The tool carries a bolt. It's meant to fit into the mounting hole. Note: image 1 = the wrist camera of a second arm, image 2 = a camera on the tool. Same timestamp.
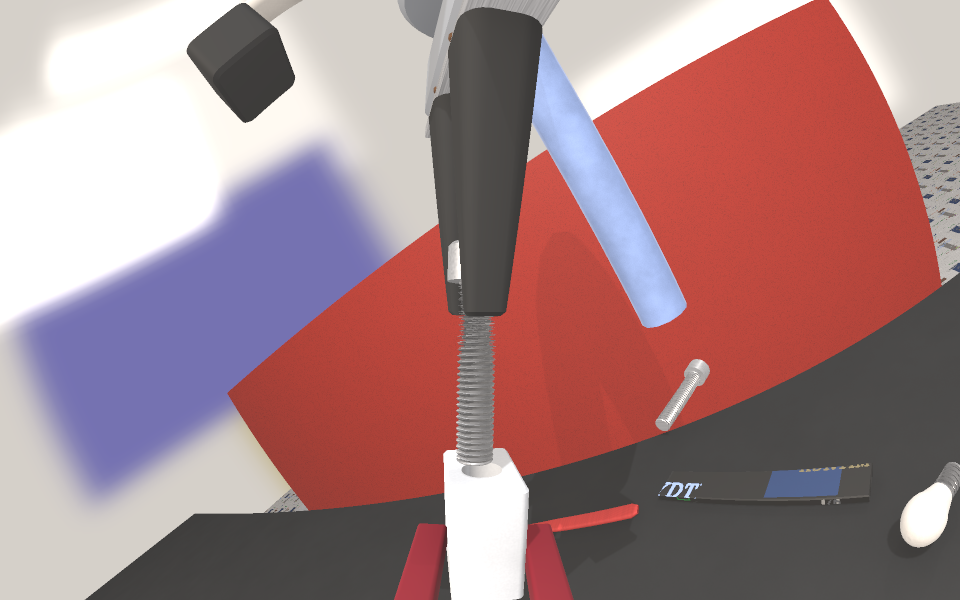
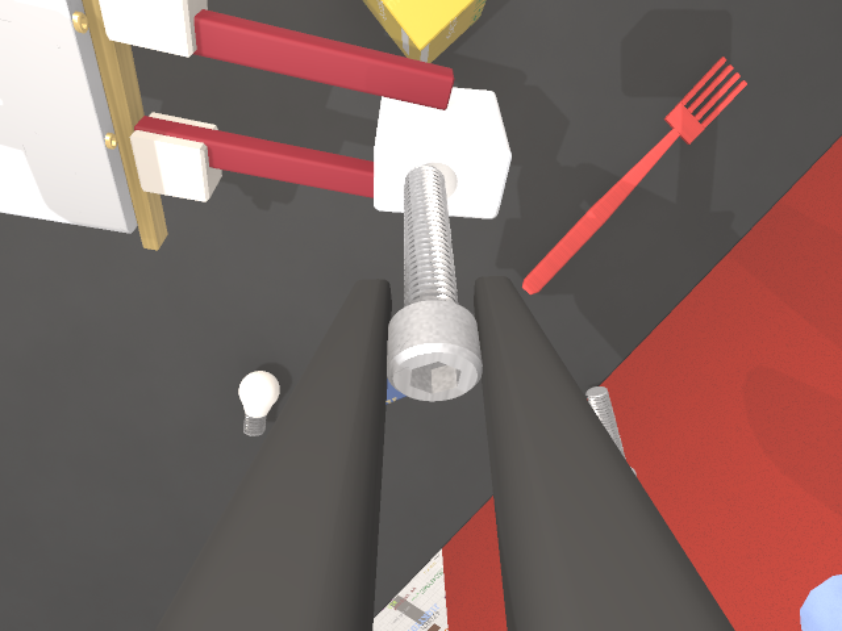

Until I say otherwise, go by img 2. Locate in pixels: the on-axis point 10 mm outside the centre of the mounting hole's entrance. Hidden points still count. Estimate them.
(435, 201)
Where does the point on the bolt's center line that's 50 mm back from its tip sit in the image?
(431, 309)
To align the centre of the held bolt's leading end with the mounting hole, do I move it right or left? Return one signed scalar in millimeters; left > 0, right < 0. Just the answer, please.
-3.1
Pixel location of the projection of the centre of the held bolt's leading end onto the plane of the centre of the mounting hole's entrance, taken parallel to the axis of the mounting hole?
(424, 173)
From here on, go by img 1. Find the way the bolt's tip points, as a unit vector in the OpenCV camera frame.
[-0.02, 1.00, -0.06]
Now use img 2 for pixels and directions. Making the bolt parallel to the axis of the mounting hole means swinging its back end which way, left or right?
Left
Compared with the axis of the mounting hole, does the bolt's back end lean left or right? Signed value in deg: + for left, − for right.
-1.5
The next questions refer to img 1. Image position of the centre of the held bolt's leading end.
(474, 460)
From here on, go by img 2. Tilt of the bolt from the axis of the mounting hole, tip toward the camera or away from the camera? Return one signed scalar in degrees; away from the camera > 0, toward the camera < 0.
-1.4
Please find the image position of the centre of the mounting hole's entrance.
(435, 182)
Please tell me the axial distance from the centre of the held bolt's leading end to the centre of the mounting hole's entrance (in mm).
5.0 mm
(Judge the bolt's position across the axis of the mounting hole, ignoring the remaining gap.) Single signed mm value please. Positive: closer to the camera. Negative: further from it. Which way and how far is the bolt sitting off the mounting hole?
3.1
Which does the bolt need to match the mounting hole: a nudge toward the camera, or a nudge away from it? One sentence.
It needs a nudge away from the camera.
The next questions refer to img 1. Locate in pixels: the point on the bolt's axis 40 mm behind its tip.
(476, 335)
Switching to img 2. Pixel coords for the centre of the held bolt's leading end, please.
(424, 182)
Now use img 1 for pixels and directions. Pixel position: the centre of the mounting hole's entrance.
(481, 469)
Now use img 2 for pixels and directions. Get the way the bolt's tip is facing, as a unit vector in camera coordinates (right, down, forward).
[-0.03, -0.74, 0.67]
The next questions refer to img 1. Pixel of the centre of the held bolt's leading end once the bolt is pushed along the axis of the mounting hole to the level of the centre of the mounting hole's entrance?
(474, 474)
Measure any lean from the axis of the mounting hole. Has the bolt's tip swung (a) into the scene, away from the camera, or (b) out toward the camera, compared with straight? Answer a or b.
b
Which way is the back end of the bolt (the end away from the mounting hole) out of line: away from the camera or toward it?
Away from the camera
